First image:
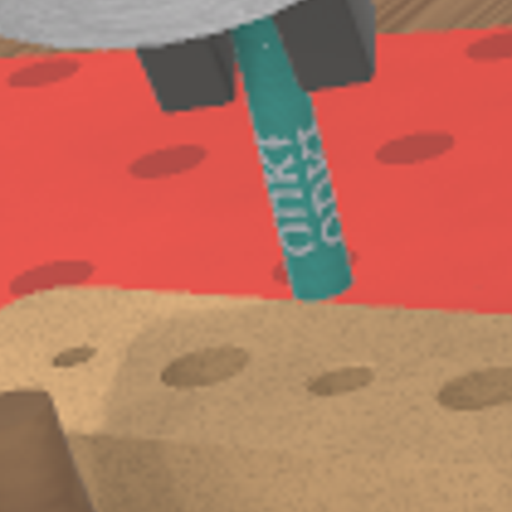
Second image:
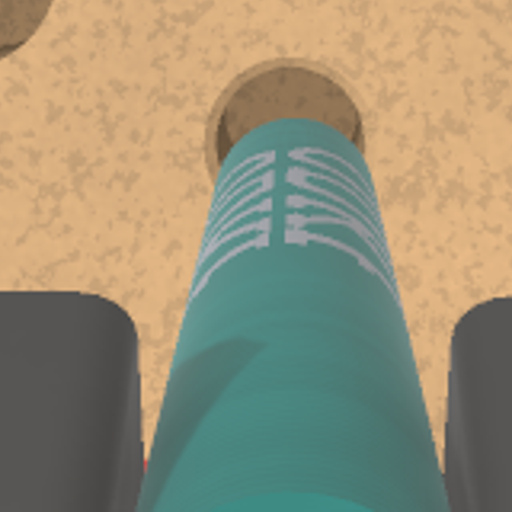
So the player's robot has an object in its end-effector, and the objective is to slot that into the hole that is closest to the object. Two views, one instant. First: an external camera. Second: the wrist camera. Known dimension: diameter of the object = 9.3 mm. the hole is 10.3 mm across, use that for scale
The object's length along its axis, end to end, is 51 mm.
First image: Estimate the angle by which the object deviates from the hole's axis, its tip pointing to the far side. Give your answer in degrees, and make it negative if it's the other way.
0
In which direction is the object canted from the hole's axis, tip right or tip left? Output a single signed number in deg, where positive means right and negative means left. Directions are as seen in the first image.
0
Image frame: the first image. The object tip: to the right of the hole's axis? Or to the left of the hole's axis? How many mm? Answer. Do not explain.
0 mm
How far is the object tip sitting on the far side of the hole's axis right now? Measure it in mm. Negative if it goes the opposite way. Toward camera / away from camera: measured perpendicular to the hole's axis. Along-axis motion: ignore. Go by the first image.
0
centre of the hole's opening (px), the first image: (342,377)
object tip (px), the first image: (323,287)
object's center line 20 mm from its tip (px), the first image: (296,171)
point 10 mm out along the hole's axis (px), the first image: (329,320)
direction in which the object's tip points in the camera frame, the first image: [0.13, 0.93, 0.35]
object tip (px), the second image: (294,199)
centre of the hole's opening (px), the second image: (290,144)
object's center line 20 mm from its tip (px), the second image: (294,302)
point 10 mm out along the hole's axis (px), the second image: (289,175)
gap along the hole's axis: 16 mm
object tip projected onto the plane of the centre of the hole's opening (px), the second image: (295,146)
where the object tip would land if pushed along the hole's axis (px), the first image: (344,377)
